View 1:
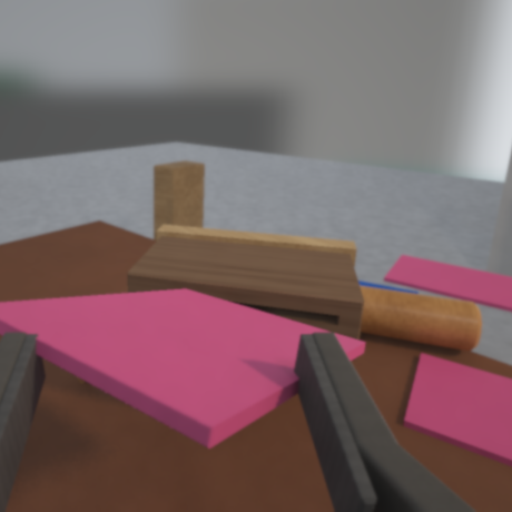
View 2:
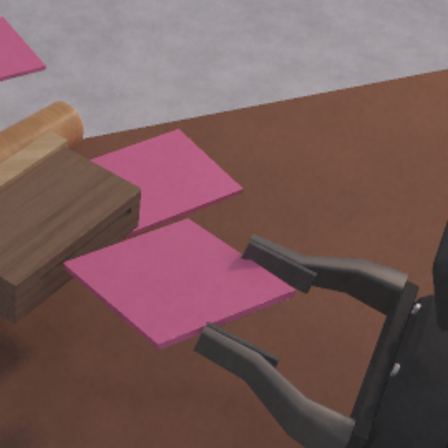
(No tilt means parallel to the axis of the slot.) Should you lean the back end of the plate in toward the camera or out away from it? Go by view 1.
away
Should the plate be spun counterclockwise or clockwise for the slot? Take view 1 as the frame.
Counterclockwise
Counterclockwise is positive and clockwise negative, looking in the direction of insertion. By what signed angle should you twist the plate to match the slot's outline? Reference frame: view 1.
+2°
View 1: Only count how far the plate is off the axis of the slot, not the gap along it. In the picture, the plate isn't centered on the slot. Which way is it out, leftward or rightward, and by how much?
Rightward, 6 mm
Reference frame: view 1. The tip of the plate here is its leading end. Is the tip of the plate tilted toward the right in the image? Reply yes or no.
yes
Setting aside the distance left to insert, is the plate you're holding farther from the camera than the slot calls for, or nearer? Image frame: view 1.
Nearer
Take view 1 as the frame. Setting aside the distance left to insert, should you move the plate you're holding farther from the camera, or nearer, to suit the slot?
Farther
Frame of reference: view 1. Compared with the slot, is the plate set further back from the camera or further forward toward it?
Further forward
